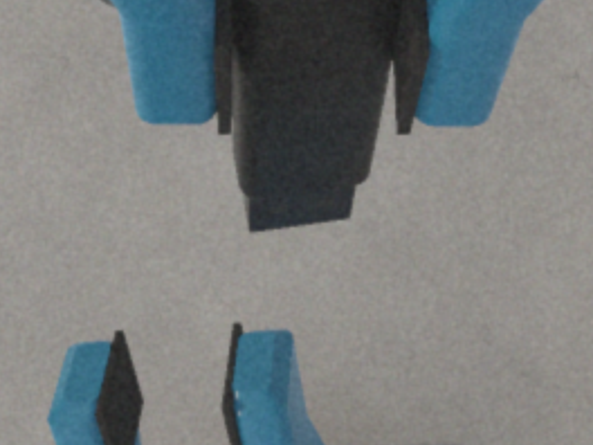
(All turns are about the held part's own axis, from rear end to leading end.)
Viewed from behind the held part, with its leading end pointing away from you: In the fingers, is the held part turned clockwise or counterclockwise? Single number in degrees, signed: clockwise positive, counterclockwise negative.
-9
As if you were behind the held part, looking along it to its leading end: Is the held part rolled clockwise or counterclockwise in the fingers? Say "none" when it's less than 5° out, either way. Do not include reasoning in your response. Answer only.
Counterclockwise
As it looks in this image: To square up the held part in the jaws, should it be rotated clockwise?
Yes
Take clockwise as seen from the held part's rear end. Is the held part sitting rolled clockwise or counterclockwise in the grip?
Counterclockwise
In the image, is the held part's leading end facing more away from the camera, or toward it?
Away
